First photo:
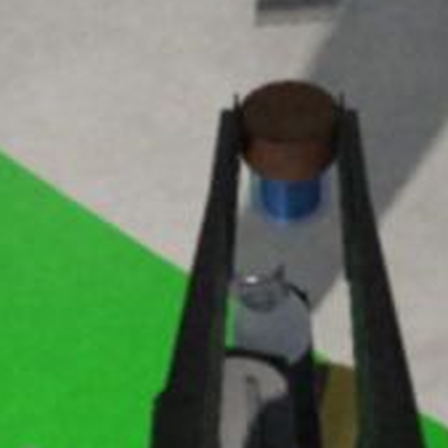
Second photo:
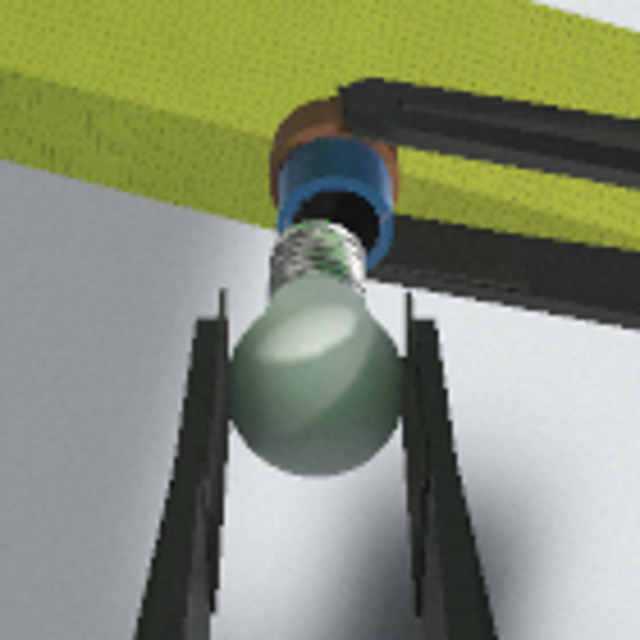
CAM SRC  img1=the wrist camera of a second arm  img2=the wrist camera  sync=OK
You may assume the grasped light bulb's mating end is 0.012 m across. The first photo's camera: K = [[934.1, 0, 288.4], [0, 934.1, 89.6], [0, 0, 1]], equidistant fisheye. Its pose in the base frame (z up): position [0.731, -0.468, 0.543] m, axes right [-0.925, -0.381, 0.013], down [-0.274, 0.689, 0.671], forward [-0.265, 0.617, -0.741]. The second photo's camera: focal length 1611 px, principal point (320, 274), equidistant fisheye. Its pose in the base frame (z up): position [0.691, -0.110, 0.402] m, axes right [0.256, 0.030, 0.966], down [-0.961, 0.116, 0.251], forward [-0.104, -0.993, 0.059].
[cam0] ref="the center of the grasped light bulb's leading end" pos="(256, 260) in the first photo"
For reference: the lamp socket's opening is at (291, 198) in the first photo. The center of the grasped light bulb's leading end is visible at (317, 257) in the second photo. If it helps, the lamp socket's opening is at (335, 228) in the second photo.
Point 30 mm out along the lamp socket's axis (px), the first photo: (293, 292)
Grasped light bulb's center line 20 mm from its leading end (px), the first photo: (268, 315)
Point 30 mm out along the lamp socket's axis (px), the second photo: (337, 345)
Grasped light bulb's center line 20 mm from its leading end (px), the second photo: (316, 359)
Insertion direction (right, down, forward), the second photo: [0.00, -0.51, 0.86]
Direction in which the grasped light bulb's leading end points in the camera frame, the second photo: [0.00, -0.59, 0.81]
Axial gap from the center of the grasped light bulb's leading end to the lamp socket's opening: 24.0 mm
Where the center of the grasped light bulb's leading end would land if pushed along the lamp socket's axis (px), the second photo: (317, 169)
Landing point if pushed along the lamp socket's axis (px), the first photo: (251, 183)
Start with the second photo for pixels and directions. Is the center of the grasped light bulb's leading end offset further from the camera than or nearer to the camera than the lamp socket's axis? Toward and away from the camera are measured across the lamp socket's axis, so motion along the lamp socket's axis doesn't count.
Nearer
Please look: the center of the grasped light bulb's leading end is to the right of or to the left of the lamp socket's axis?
Left
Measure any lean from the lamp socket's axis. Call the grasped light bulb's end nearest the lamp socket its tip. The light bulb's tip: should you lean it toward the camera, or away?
away
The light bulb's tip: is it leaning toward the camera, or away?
toward
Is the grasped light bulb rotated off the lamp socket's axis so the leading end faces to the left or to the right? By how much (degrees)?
0 deg
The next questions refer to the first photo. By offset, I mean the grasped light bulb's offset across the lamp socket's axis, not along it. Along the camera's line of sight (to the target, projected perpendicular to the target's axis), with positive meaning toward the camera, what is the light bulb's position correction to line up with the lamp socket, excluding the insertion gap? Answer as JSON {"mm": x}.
{"mm": 5.1}
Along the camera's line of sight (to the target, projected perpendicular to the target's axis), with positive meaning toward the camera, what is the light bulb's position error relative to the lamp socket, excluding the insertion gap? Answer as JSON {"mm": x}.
{"mm": -5.1}
